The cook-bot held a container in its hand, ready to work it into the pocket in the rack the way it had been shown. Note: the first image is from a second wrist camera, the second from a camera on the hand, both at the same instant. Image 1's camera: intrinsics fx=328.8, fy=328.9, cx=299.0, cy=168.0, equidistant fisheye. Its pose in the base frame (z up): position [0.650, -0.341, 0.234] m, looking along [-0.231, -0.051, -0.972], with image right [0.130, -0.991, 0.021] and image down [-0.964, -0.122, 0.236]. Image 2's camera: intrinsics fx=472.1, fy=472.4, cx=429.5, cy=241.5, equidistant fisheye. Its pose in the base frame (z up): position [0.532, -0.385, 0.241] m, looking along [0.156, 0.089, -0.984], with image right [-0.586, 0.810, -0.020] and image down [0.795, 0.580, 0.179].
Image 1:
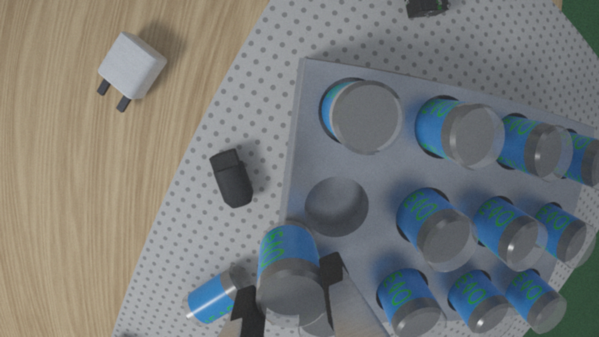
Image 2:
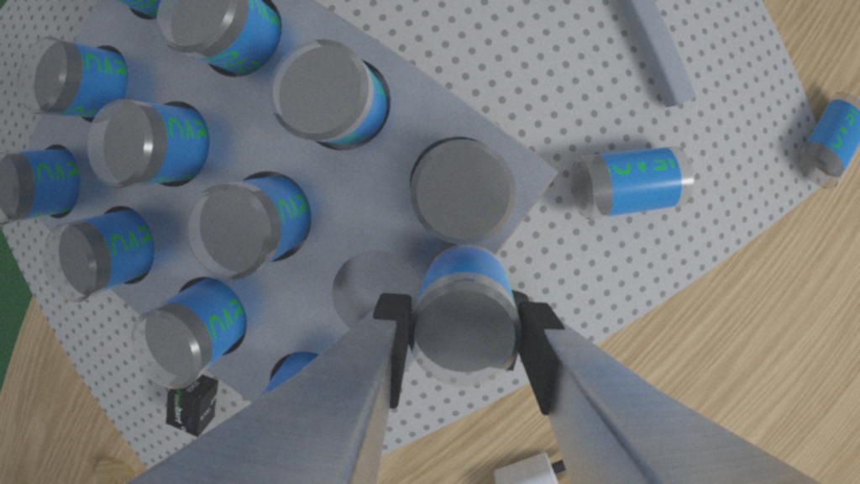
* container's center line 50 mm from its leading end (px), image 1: (292, 292)
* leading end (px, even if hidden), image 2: (466, 282)
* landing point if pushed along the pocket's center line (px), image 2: (466, 281)
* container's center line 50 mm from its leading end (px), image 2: (464, 328)
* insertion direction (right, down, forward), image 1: [-0.02, -0.24, 0.97]
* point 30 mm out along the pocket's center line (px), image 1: (345, 230)
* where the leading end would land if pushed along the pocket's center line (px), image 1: (287, 243)
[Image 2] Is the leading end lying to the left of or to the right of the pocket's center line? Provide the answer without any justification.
right
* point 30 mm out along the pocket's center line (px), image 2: (365, 321)
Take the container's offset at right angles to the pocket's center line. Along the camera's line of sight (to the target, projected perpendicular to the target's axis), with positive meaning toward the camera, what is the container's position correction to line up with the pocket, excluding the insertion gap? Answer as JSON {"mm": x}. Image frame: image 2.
{"mm": -10}
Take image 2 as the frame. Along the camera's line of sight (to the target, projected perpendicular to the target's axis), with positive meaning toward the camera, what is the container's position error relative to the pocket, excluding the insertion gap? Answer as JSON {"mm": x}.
{"mm": 10}
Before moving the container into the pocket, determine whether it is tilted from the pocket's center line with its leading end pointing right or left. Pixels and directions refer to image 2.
right
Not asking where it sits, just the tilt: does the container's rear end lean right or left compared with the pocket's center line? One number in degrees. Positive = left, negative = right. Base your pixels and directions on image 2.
4
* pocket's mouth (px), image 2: (377, 295)
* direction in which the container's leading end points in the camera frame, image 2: [0.08, -0.18, 0.98]
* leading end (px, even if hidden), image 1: (287, 244)
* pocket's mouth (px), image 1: (337, 207)
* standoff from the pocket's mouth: 1 mm
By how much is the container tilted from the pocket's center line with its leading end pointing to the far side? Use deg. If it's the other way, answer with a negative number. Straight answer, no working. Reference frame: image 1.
1
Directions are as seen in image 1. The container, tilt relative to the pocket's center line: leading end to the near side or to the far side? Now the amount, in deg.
far side, 1 deg
